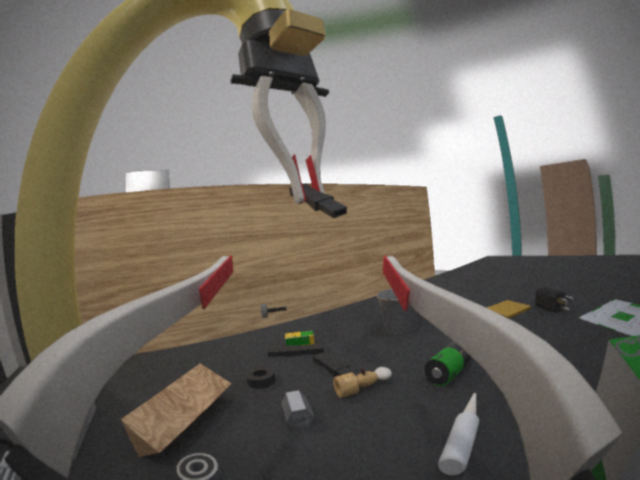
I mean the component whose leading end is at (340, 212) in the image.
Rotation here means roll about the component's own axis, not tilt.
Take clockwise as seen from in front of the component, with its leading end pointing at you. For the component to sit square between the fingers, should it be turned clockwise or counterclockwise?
Clockwise

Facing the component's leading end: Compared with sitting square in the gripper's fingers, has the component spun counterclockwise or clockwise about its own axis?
Counterclockwise

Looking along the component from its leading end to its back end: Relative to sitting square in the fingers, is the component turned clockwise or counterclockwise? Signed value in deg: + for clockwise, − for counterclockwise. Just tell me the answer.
-14.7
